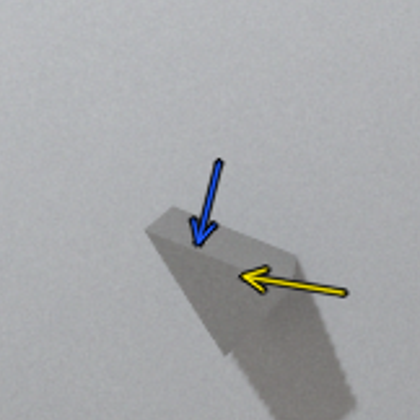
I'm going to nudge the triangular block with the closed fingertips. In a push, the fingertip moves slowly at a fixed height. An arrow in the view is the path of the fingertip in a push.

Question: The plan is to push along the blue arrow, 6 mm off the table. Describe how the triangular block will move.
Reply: It slides, and turns counterclockwise by about 30° (seen from above).
